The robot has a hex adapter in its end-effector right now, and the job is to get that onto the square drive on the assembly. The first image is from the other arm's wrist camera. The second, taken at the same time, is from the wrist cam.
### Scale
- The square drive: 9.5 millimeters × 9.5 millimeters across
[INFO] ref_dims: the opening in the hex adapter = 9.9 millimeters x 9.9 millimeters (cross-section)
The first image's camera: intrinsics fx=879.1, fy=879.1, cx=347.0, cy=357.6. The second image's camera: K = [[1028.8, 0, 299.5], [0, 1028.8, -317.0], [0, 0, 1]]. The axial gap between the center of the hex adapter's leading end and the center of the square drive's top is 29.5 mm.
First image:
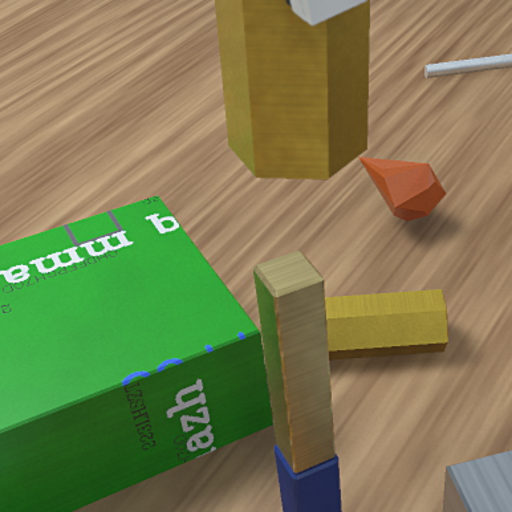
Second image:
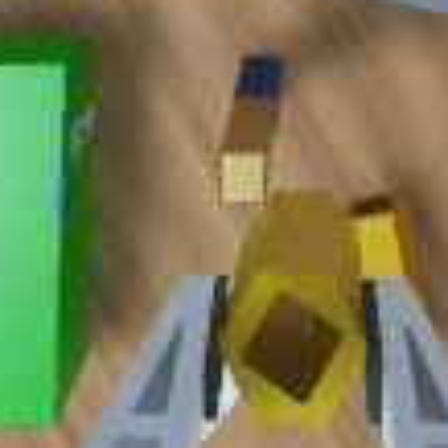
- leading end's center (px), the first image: (297, 149)
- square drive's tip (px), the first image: (287, 270)
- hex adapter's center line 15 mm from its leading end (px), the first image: (293, 42)
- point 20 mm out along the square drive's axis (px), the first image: (277, 168)
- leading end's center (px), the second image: (301, 245)
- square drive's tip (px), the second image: (242, 179)
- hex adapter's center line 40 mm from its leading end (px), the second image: (292, 346)
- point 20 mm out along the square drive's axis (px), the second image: (235, 215)
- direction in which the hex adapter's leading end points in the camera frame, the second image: [0.03, 0.21, 0.98]
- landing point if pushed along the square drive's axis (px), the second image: (301, 187)
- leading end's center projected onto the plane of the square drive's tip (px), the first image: (310, 310)
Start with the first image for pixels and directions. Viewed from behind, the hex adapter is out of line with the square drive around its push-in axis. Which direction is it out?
Clockwise
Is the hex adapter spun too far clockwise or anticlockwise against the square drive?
clockwise
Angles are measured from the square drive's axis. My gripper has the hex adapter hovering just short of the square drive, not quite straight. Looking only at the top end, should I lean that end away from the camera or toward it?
Toward the camera.
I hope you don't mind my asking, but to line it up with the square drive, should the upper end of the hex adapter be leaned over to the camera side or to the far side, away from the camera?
Camera side
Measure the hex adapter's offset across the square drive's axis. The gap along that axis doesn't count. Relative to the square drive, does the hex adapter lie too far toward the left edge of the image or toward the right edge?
It lies too far toward the right edge.
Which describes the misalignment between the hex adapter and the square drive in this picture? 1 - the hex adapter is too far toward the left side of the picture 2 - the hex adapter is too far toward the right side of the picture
2
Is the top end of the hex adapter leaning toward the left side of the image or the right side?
Right side
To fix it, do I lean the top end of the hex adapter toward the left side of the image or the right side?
Left side
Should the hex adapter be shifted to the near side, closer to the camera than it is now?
No
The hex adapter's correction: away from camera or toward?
Away from the camera.
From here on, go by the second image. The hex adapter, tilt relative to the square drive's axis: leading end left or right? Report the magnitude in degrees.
right, 1.6 degrees
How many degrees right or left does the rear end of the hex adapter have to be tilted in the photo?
1.6° right.
